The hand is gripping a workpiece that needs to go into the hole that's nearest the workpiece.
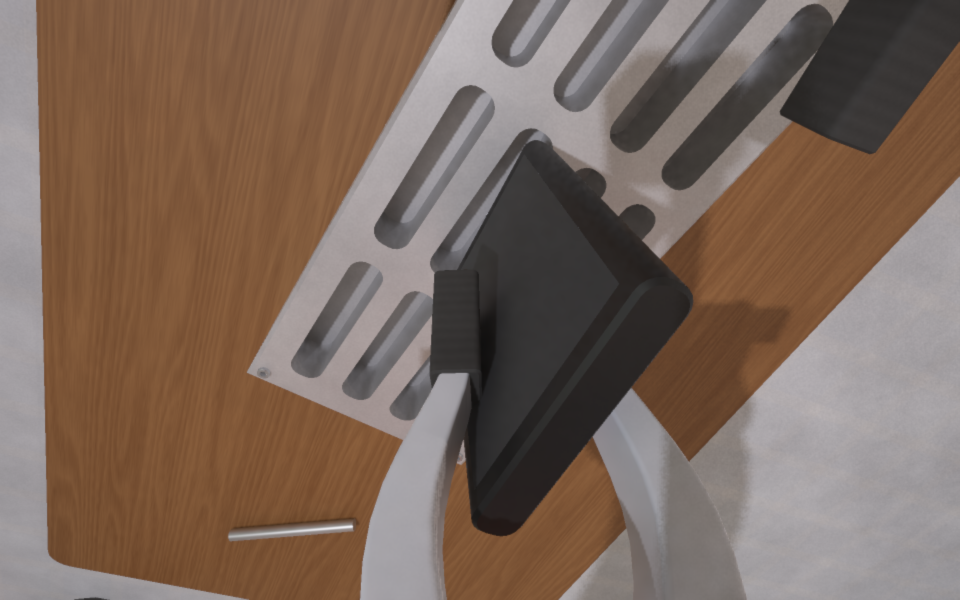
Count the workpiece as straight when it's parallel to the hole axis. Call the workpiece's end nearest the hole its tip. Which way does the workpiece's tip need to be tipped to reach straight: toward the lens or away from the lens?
Toward the lens, by 3°.

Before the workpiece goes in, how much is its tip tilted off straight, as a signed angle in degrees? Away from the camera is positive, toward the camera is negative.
+3°

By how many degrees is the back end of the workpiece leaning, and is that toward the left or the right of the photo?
5°, toward the right.

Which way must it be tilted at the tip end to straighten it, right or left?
right

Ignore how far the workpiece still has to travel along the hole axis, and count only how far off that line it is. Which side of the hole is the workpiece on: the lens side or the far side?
the far side

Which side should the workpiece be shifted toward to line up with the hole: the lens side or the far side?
the lens side

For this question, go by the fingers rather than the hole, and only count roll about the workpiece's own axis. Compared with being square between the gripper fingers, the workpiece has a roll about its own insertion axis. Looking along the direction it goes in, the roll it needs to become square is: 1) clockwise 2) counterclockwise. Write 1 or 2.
2

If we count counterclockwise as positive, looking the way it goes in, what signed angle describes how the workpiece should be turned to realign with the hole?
-6°

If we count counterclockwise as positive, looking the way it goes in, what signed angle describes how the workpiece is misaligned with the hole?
6°

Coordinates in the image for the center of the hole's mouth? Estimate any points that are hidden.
(487, 210)

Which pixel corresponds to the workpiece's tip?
(498, 224)

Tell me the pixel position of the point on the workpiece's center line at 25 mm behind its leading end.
(510, 257)

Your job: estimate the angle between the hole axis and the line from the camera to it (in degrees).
23

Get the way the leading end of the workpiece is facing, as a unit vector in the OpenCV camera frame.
[-0.10, -0.48, 0.87]

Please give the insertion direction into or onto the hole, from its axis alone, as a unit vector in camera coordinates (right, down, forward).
[-0.02, -0.54, 0.84]

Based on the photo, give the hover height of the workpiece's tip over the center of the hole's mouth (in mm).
7.8

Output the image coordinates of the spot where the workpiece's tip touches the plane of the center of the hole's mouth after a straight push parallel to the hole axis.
(496, 214)
